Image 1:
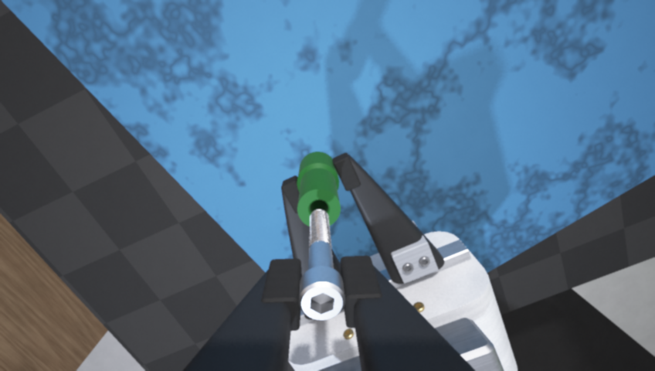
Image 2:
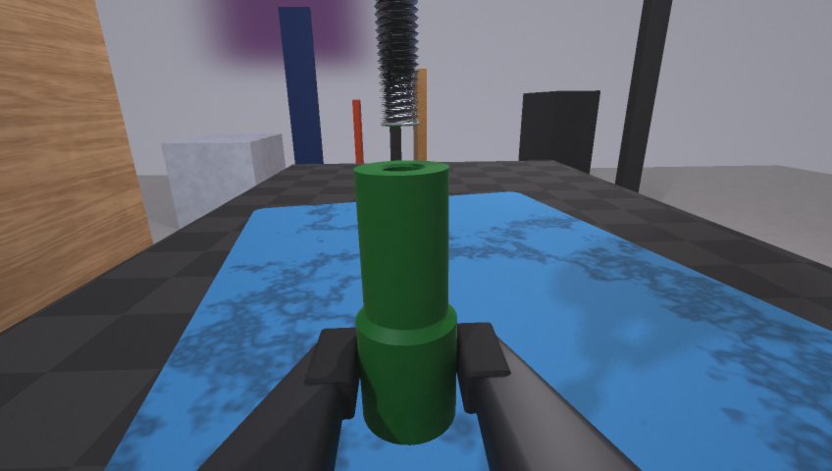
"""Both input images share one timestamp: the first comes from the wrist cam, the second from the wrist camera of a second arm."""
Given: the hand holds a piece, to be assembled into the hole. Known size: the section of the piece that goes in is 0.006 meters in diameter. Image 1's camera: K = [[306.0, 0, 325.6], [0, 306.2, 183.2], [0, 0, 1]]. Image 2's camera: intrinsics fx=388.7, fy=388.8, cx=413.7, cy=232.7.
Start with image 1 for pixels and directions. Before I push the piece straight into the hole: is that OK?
Yes. It's lined up and straight, so push it straight in.
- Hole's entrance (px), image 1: [319, 209]
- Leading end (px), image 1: [319, 217]
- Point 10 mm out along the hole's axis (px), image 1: [319, 223]
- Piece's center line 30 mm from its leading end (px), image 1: [321, 276]
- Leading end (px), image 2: [400, 125]
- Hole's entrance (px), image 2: [401, 167]
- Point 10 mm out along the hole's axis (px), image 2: [399, 97]
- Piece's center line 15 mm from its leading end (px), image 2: [396, 9]
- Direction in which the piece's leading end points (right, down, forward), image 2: [0.02, 0.95, 0.32]
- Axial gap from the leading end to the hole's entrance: 6.1 mm
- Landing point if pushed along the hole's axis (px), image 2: [401, 167]
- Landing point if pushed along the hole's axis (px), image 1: [319, 209]
